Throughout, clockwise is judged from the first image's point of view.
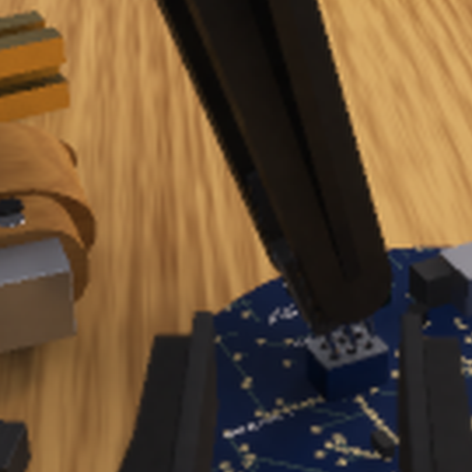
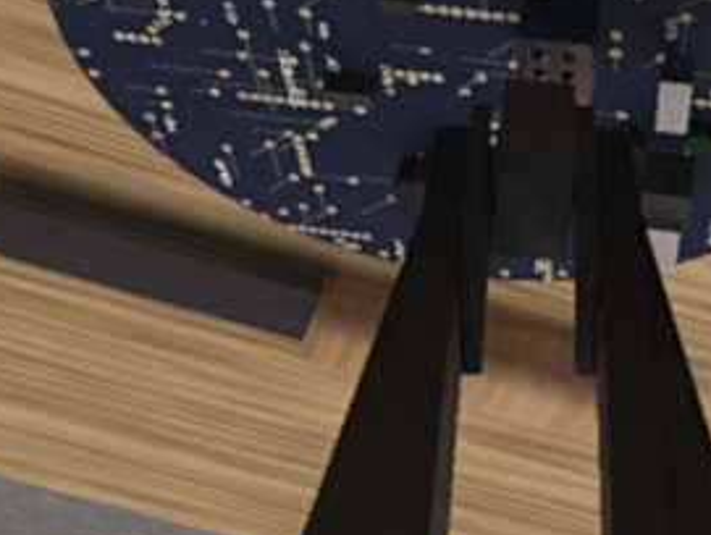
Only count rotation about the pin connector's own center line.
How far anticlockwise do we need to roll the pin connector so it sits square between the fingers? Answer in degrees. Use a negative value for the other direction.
6.4
